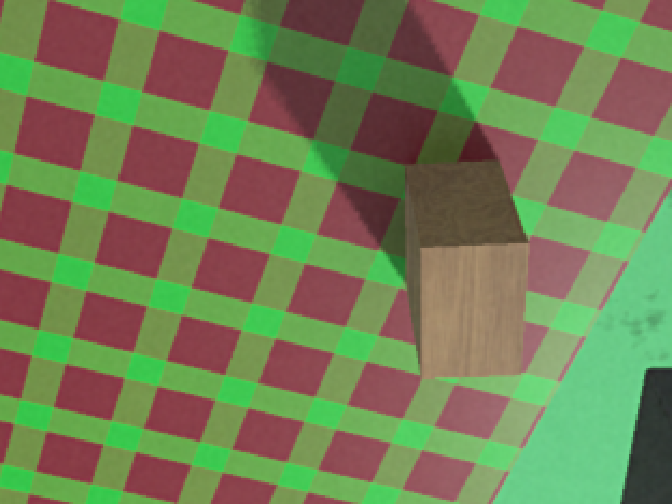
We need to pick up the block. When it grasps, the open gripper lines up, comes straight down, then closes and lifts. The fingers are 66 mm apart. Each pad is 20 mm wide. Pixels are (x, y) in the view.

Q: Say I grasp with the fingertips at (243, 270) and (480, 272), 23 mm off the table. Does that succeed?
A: No
